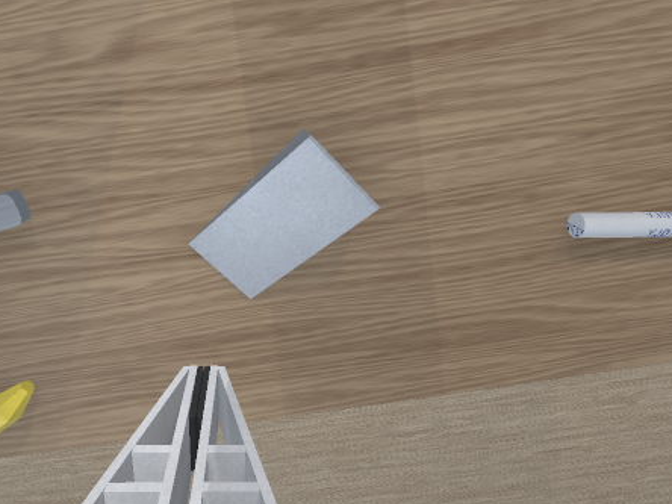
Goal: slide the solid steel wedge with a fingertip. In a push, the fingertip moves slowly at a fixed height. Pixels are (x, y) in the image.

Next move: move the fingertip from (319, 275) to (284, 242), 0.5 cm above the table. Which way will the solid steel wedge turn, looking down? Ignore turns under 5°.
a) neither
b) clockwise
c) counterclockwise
b
